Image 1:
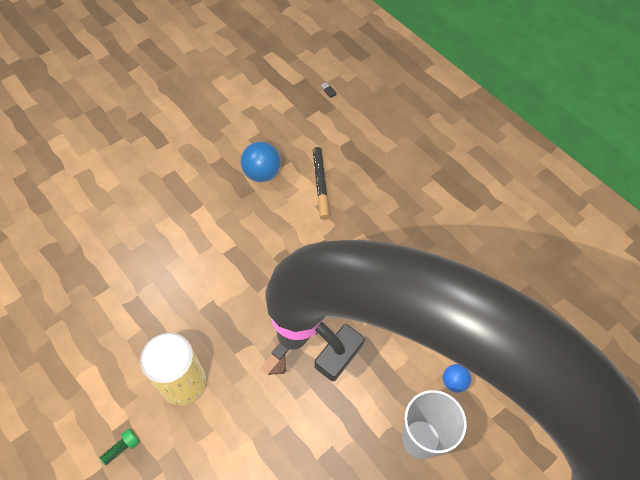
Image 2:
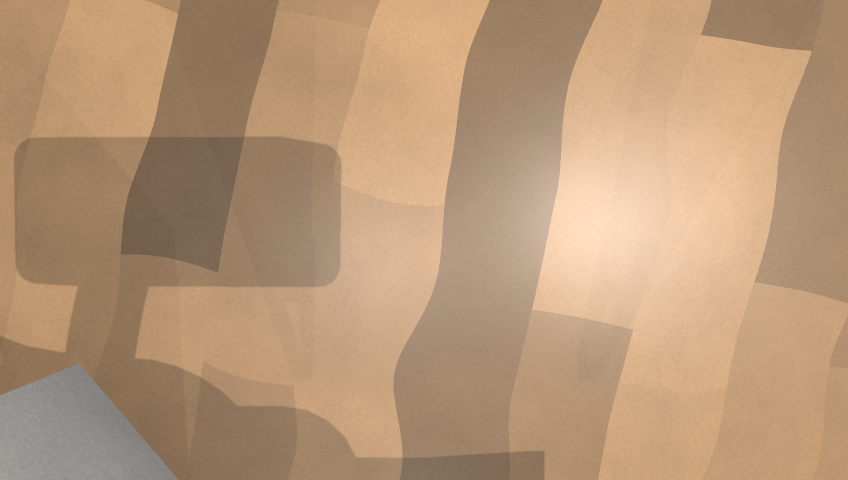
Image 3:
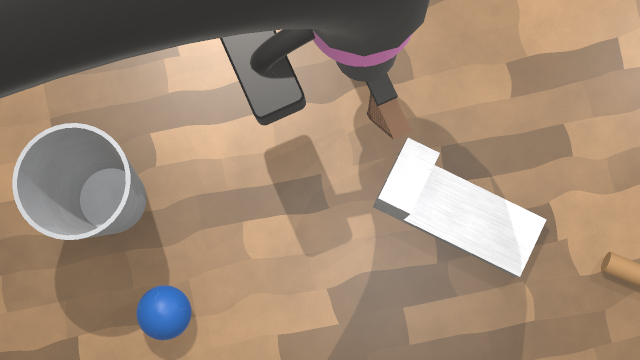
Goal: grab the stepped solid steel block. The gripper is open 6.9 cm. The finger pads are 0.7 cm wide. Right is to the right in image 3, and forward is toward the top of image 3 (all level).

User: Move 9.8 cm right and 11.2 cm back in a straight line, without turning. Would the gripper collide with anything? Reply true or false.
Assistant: true
